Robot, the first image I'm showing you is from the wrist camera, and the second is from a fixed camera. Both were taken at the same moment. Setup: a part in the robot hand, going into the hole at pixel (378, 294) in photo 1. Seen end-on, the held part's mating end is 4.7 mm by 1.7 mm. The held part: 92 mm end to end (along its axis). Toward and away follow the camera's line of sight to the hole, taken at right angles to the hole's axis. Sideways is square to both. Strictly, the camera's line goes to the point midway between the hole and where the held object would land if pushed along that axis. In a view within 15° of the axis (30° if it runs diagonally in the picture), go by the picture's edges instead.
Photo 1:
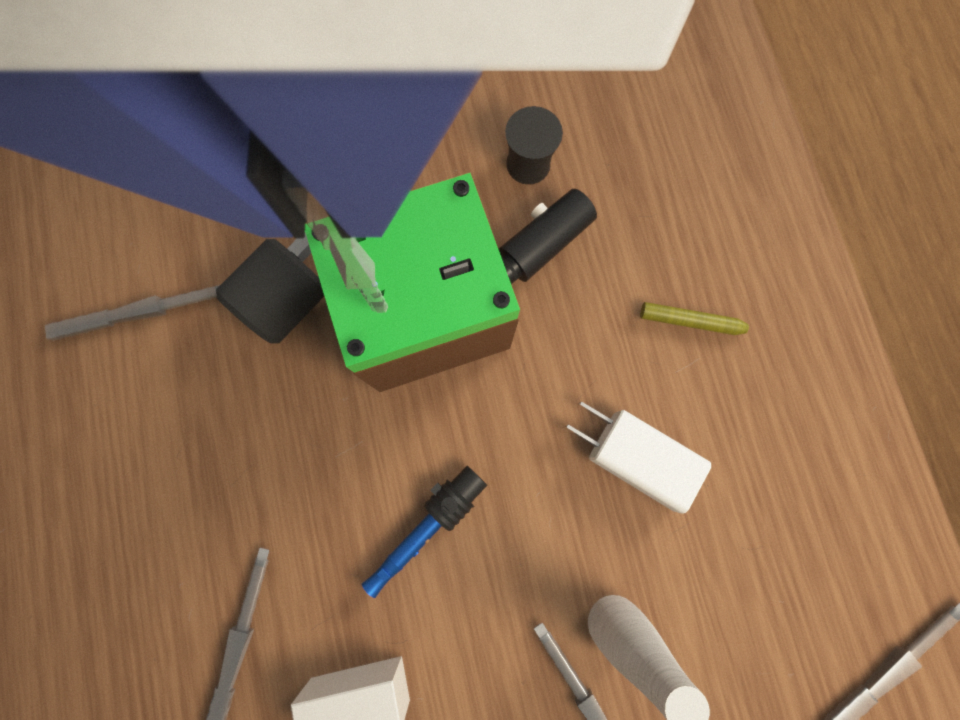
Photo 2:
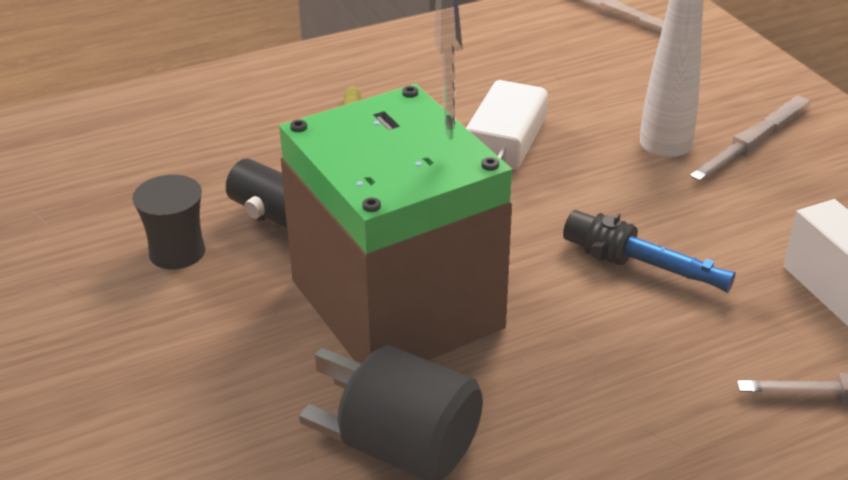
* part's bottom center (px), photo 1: (381, 310)
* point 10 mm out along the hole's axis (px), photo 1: (373, 286)
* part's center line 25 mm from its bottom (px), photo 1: (368, 288)
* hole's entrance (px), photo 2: (428, 161)
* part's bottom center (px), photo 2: (449, 136)
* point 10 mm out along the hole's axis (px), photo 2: (428, 137)
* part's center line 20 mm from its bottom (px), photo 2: (448, 87)
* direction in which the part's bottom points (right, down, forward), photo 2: [0.03, 0.78, 0.63]
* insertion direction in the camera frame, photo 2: [0.01, 0.79, 0.62]
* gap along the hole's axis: 7.3 mm
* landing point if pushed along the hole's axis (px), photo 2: (449, 154)
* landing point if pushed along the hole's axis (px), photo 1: (384, 315)
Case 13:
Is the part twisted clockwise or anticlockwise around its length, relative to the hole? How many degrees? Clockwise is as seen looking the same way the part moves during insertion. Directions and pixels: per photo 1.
14.6 degrees clockwise
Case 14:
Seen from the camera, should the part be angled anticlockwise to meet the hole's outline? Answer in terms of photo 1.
Yes
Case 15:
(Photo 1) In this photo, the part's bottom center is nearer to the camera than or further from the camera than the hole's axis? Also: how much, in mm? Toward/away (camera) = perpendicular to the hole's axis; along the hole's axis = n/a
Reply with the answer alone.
8.4 mm nearer
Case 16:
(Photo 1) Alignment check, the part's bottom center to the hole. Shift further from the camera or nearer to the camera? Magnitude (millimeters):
8.4 mm further
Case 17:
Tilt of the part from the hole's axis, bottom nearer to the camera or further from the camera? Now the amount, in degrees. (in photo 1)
1.4 degrees nearer
